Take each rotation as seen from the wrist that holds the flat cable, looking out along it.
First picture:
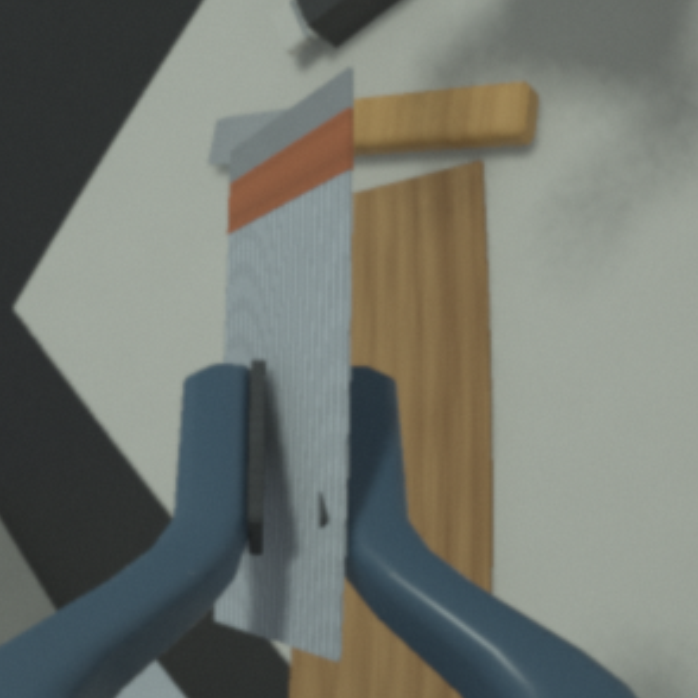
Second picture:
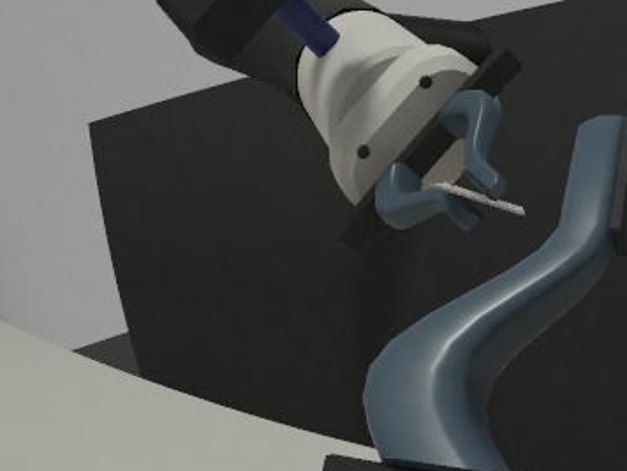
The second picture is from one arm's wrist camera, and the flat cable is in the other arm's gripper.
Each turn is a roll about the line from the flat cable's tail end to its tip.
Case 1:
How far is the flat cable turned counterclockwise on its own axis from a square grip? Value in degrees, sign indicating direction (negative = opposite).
-24
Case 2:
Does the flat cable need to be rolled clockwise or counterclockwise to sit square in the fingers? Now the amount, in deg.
Counterclockwise, 24°
